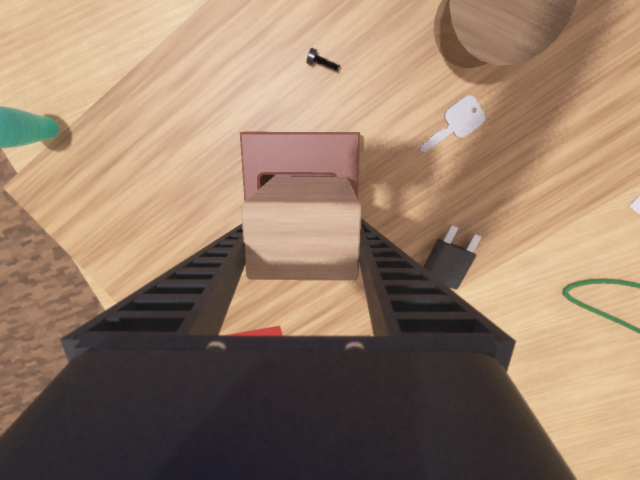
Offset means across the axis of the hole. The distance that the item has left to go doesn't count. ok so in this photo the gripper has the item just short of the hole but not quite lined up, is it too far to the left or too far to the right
too far to the right
